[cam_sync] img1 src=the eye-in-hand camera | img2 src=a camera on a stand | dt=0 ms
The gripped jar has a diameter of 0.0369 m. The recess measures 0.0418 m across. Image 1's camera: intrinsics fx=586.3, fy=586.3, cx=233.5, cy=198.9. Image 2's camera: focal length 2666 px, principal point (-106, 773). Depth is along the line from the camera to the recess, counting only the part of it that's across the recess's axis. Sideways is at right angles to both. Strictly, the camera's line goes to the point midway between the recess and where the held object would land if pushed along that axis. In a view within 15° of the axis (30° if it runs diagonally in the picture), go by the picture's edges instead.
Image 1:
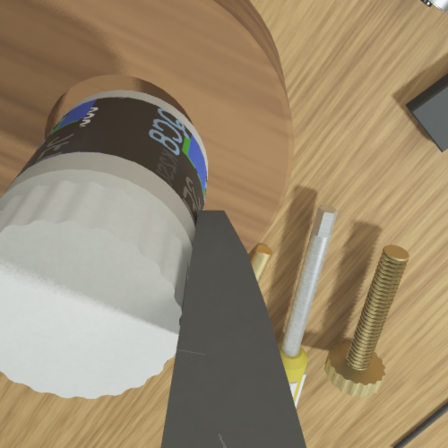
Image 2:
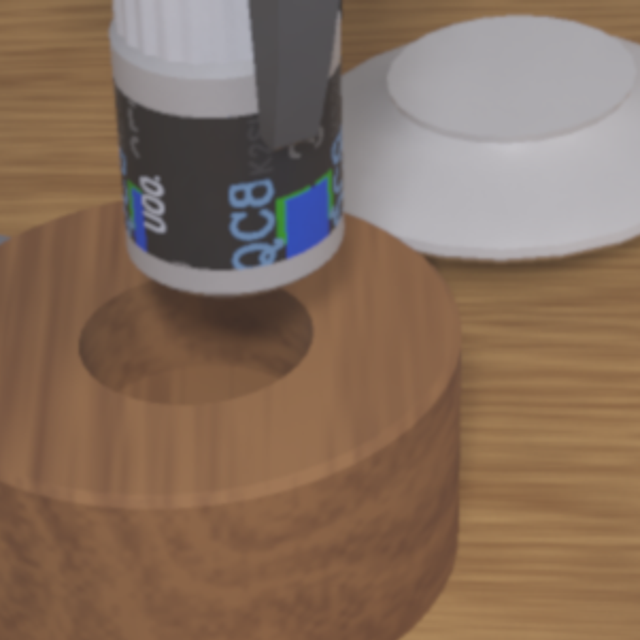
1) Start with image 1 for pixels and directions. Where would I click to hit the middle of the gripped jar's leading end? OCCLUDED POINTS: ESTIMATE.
(130, 162)
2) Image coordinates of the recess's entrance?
(122, 149)
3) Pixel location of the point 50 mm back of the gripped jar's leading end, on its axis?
(76, 296)
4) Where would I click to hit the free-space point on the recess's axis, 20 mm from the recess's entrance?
(106, 183)
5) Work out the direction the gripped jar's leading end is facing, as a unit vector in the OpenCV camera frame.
[0.02, -0.48, 0.87]
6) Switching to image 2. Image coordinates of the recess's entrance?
(195, 336)
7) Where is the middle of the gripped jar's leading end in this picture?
(235, 244)
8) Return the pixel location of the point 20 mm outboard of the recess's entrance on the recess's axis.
(189, 239)
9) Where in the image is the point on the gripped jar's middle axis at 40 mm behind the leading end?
(224, 29)
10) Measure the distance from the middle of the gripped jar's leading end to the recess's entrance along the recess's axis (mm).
20.3 mm
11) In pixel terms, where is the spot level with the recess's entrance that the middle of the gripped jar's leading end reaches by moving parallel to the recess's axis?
(240, 344)
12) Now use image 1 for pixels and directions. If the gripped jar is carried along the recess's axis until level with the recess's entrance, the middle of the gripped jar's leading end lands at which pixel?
(143, 129)
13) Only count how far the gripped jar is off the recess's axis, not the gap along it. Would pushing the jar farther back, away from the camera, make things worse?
No
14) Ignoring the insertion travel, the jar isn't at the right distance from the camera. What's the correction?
Move it farther from the camera.
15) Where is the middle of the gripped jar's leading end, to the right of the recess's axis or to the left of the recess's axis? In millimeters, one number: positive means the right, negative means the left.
3.1
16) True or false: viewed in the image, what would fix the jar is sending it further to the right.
False
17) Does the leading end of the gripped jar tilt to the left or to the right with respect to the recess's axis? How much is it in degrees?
0°
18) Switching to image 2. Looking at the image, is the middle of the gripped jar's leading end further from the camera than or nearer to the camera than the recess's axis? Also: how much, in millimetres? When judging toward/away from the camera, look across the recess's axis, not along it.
Nearer, 3.4 mm
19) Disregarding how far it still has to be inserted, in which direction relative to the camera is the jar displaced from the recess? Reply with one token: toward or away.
toward
